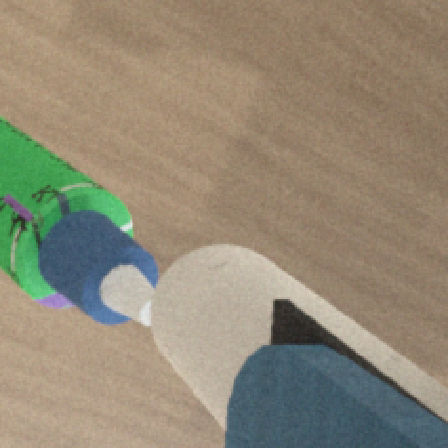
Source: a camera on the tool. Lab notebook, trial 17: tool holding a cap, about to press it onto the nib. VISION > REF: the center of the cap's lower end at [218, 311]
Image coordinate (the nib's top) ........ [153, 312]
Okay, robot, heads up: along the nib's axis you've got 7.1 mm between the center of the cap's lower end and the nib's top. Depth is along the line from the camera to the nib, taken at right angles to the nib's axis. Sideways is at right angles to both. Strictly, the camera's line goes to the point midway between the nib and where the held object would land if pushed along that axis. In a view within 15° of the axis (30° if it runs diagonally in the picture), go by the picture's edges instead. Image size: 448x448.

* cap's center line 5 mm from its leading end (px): [238, 329]
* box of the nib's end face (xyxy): [140, 299, 166, 326]
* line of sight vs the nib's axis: 45 deg
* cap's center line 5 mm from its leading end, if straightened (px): [253, 337]
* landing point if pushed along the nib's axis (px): [173, 277]
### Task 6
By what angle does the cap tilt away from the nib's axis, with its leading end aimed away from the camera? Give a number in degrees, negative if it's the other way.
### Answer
+20
